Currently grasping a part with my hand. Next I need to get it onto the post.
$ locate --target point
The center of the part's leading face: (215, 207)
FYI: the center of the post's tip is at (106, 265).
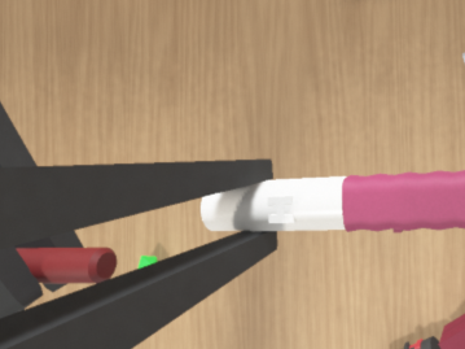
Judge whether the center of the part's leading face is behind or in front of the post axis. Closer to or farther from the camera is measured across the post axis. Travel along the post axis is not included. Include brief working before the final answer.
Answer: Leading end at (215, 207), post at (106, 265)
Gap along the axis ≈ 3.4 mm
Pushed straight on, it lands at (204, 207)
Its miss has a component of 90.1 px away from the viewer
Scale that way ≈ 3.08 px/mm
Offset = 90.1 / 3.08 = 29.3 mm
Final answer: behind
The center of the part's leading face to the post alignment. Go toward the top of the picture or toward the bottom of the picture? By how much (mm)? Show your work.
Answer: Leading end at (215, 207), post at (106, 265)
Gap along the axis ≈ 3.4 mm
Pushed straight on, it lands at (204, 207)
Its miss has a component of 54.7 px toward the top of the picture
Scale that way ≈ 4.46 px/mm
Offset = 54.7 / 4.46 = 12.3 mm
Final answer: 12.3 mm down
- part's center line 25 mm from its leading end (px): (302, 204)
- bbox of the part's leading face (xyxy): [200, 183, 228, 231]
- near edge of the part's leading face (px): (200, 206)
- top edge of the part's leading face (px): (216, 184)
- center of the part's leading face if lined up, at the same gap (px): (120, 265)
